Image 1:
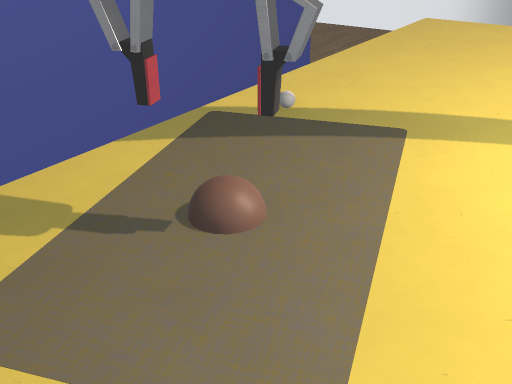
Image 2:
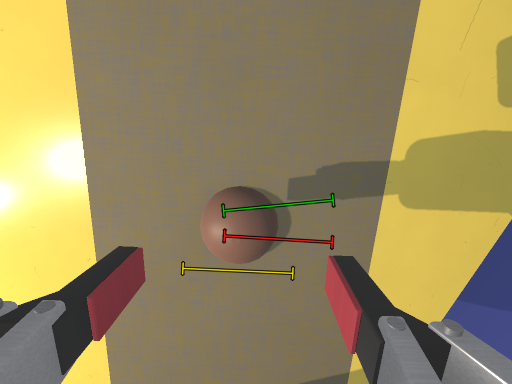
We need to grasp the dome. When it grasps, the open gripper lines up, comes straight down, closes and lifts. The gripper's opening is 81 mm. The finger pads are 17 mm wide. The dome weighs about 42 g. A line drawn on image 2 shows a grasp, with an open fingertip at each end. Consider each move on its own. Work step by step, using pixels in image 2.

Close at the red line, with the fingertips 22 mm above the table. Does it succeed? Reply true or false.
Open fingertips: (224, 235) and (332, 242)
Way in: a finger hits the dome at (222, 239).
Answer: false

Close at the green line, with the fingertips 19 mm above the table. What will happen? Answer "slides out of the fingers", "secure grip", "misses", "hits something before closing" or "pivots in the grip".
Open fingertips: (223, 210) and (333, 200)
Way in: a finger hits the dome at (222, 225).
Answer: hits something before closing
